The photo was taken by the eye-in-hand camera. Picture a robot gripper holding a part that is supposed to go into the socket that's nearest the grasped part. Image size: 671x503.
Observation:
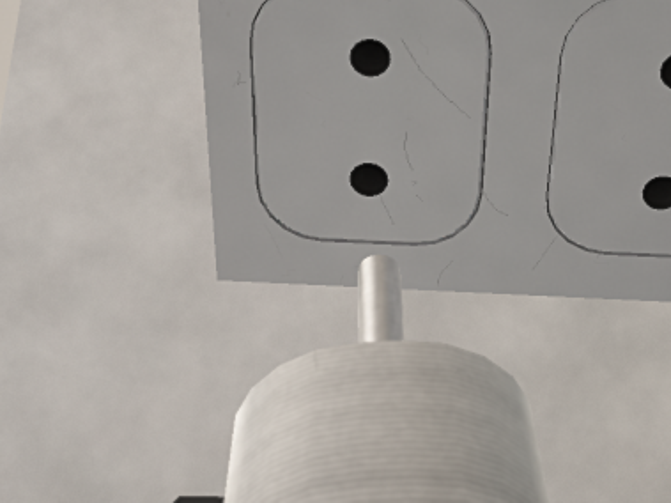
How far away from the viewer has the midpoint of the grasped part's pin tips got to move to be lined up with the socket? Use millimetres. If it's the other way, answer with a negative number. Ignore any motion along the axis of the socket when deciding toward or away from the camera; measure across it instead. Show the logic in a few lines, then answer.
Tip at (380, 334), socket at (369, 120)
Gap along the axis ≈ 35.5 mm
Pushed straight in, it lands at (399, 172)
Its miss has a component of 46.8 px away from the viewer
Scale that way ≈ 6.24 px/mm
Offset = 46.8 / 6.24 = 7.5 mm
Answer: -7.5

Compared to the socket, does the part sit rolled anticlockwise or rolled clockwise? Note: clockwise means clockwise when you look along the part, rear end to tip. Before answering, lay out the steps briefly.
Across its tip, its midline runs from (361, 335) to (400, 333)
Matched to the socket, that would run from (361, 335) to (400, 334)
So it's rolled about 2° anticlockwise
Answer: Anticlockwise

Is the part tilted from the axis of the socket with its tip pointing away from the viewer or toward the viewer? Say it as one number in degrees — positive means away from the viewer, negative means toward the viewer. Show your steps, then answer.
Tip at (380, 334)
20 mm back along its center line: (386, 494)
If it were straight, that would be at (364, 479)
The difference has a component of 13.4 px away from the viewer
At about 8.15 px/mm, that's 13.4 / 8.15 = 1.6 mm
Its rear end leans asin(1.6 / 20) = 5° that way, so its tip points toward the viewer
Answer: -5

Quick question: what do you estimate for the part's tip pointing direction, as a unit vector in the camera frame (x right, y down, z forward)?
[-0.06, -0.49, 0.87]

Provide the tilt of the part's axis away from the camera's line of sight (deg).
45
